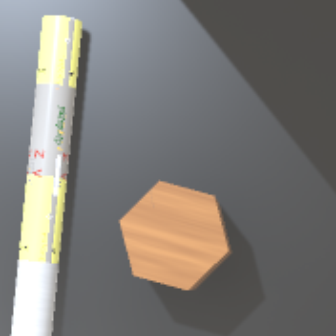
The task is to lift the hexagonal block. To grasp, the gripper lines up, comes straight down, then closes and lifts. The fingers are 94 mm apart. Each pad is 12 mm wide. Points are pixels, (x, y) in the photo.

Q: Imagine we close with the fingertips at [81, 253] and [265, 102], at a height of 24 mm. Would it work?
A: No
